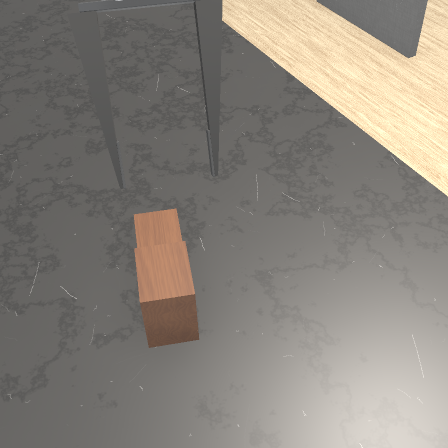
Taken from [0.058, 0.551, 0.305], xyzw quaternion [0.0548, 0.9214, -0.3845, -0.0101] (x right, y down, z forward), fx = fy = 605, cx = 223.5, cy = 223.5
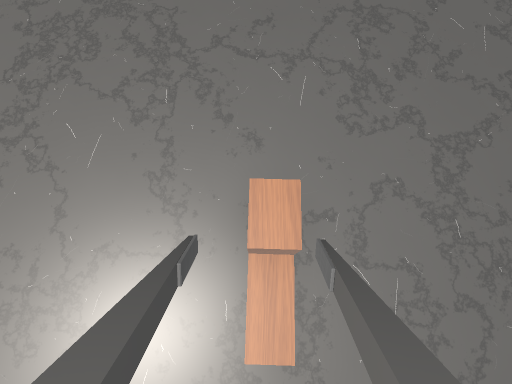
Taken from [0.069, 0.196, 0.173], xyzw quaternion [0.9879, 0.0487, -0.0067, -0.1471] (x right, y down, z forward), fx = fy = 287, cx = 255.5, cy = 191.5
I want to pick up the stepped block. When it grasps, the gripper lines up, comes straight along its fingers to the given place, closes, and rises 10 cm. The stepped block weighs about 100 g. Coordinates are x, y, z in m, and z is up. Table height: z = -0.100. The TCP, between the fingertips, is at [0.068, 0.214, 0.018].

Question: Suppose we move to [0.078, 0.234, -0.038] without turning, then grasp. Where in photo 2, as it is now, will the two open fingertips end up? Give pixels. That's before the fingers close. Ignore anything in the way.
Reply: [230, 226] and [315, 229]

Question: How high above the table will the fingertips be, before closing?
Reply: 0.062 m

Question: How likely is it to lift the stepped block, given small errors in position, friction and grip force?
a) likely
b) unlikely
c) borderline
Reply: b
